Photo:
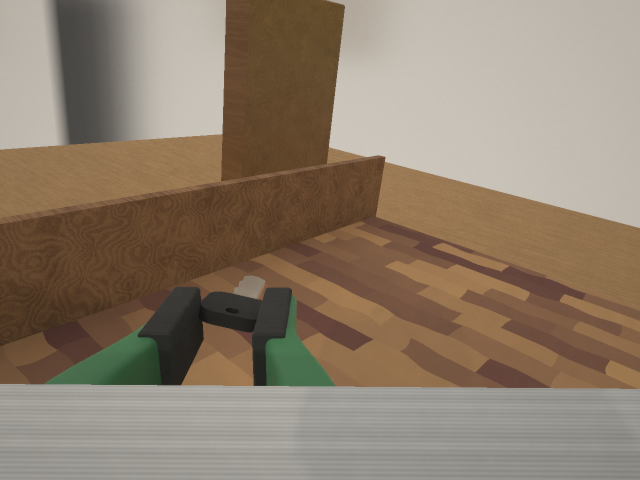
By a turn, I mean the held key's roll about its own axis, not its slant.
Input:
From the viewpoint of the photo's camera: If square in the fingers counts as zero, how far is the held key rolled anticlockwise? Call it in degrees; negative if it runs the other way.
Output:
-12

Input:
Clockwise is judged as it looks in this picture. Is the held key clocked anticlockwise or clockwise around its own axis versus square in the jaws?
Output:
clockwise
